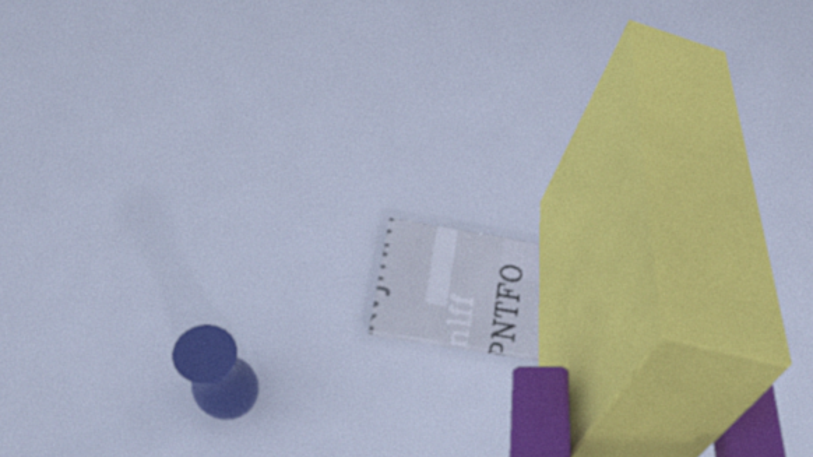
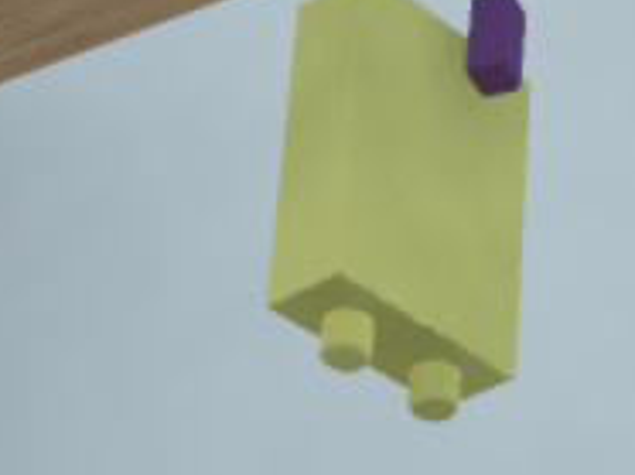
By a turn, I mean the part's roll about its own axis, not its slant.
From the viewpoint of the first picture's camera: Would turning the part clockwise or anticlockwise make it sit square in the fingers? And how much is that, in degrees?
Anticlockwise, 20°
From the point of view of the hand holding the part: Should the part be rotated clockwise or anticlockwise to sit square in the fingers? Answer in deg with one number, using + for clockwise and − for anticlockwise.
-20
